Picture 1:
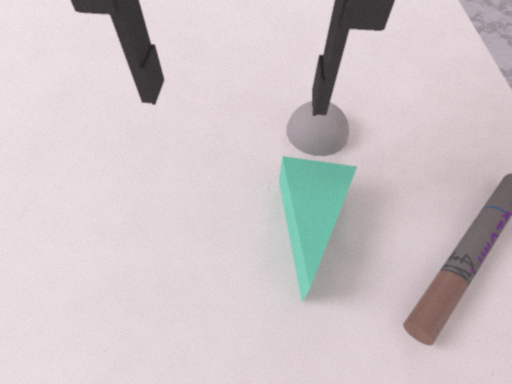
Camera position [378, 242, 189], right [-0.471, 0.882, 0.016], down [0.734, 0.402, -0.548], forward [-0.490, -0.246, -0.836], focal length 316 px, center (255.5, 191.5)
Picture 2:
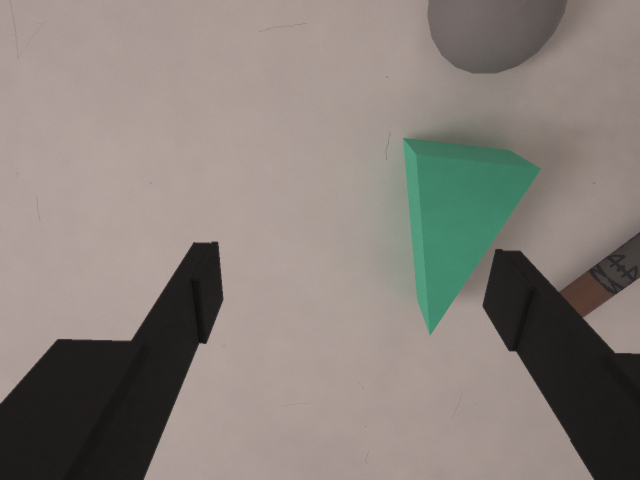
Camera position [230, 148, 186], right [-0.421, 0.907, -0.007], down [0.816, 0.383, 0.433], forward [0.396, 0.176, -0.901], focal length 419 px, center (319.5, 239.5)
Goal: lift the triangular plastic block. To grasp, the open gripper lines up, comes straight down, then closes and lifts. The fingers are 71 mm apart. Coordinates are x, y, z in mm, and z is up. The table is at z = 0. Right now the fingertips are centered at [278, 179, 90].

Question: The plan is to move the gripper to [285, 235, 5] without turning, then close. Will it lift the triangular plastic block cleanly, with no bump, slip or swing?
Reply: Yes.

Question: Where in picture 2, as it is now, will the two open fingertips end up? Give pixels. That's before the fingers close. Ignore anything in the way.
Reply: [366, 238] and [514, 241]

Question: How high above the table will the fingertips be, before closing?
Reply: 5 mm
